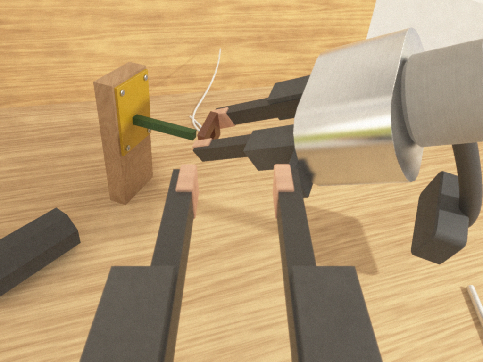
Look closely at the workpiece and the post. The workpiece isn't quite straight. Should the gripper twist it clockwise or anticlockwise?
clockwise
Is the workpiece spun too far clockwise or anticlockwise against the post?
anticlockwise
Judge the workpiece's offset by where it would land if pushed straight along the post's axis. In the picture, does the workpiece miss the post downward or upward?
It misses upward in the picture.
